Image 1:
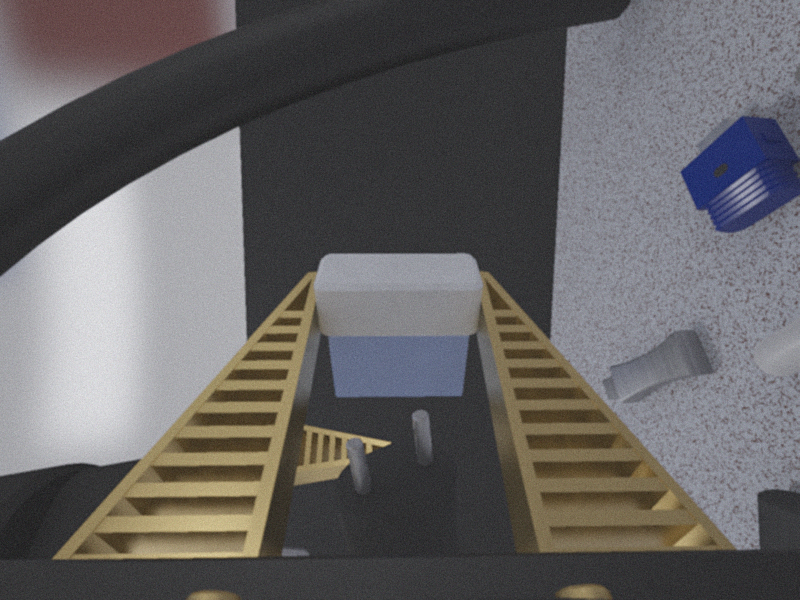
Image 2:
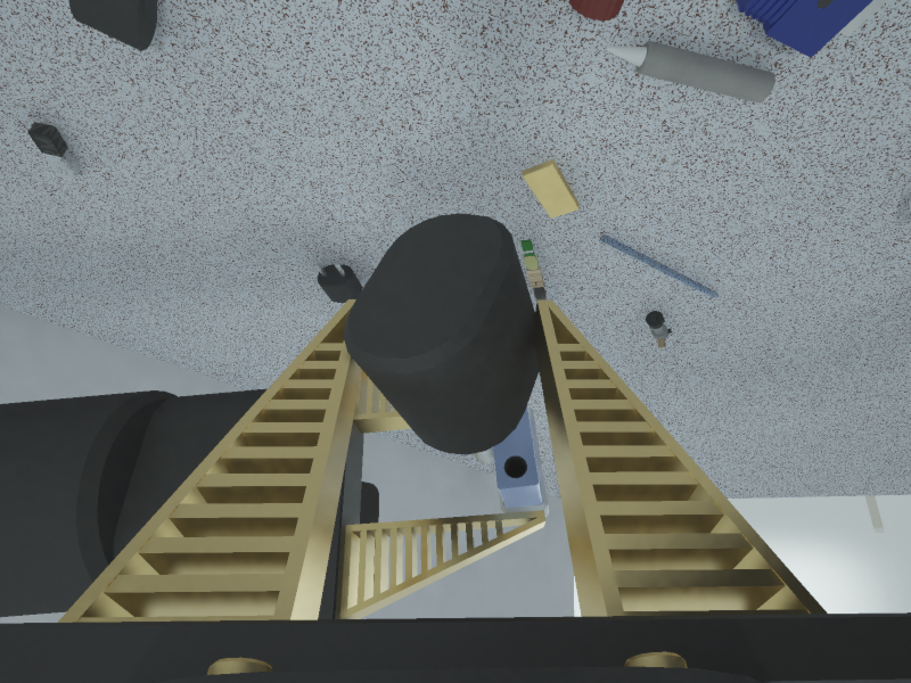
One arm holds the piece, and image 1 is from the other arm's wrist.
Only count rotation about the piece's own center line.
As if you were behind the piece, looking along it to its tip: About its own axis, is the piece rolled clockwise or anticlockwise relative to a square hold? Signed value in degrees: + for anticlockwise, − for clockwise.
-24
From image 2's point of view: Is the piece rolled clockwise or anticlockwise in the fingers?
clockwise
